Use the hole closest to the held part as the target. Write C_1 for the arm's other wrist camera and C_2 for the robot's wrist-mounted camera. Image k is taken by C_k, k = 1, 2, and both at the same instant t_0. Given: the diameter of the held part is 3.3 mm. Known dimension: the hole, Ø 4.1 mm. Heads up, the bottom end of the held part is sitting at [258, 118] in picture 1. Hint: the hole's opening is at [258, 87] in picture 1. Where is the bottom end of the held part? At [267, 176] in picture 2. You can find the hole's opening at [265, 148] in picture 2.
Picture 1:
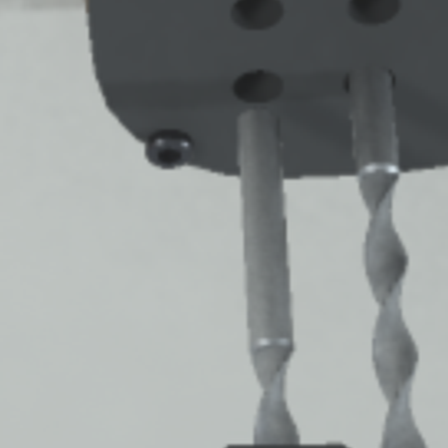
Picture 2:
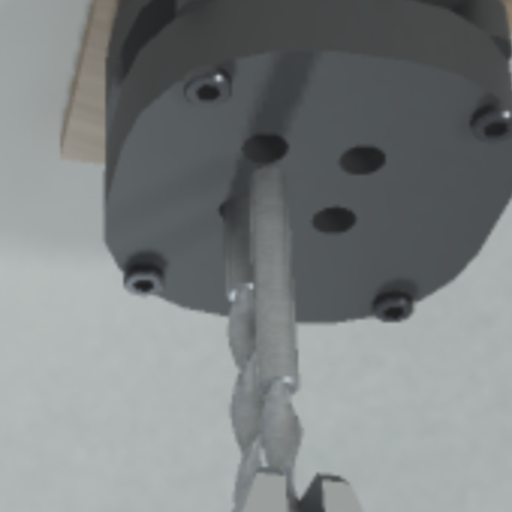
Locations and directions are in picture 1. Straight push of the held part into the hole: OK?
Yes. It's lined up and straight, so slide it straight in.
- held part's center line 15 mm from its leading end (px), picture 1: [267, 276]
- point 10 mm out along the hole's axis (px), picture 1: [263, 188]
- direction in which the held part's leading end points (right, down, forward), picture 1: [0.00, -0.83, 0.56]
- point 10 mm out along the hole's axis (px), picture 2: [270, 240]
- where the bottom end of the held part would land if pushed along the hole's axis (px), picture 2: [265, 147]
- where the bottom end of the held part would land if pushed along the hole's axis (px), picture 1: [256, 87]
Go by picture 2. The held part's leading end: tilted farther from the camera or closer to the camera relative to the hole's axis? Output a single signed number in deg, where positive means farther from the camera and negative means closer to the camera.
-0.3
